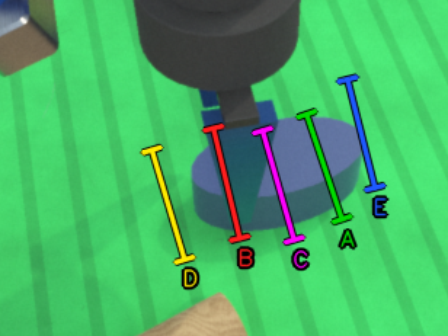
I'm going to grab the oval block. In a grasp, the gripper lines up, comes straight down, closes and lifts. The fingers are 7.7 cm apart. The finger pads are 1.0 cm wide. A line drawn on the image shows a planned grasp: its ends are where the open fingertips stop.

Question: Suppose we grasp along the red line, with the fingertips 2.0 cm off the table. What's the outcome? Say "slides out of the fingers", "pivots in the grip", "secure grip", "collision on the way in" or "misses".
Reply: secure grip
